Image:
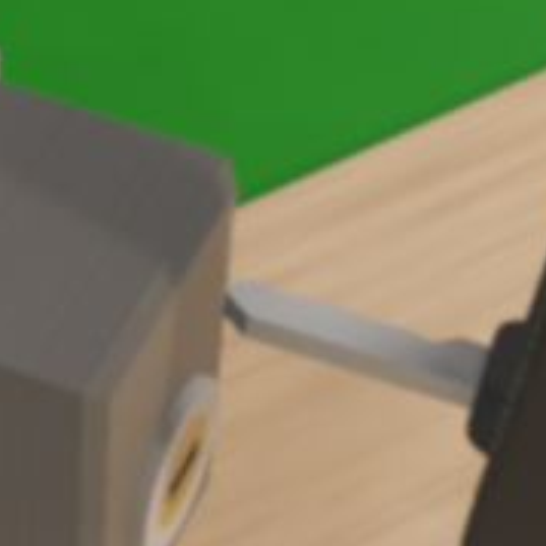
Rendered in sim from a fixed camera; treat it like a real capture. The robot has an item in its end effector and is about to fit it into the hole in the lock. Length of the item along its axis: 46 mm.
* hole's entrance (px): (183, 469)
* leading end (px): (227, 296)
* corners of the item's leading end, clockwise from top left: (232, 279), (227, 301), (221, 313), (226, 292)
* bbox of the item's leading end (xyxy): [221, 279, 232, 313]
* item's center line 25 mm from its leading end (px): (465, 372)
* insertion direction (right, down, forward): [-0.92, -0.33, 0.21]
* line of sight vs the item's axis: 85 degrees
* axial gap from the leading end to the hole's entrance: 2.0 mm
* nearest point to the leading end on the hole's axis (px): (199, 475)
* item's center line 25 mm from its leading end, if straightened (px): (462, 376)
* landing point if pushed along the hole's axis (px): (209, 290)
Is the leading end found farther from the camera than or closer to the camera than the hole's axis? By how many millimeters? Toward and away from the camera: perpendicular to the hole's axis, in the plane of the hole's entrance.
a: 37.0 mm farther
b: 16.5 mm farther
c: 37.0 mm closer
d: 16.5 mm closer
d
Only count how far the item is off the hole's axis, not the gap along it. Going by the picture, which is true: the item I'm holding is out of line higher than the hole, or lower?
higher
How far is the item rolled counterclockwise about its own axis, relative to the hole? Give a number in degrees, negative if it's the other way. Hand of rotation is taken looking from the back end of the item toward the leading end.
-11
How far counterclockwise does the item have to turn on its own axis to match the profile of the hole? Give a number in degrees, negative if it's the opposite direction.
11
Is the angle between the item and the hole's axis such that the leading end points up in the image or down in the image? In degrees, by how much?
down, 1 degree
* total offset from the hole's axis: 24.8 mm
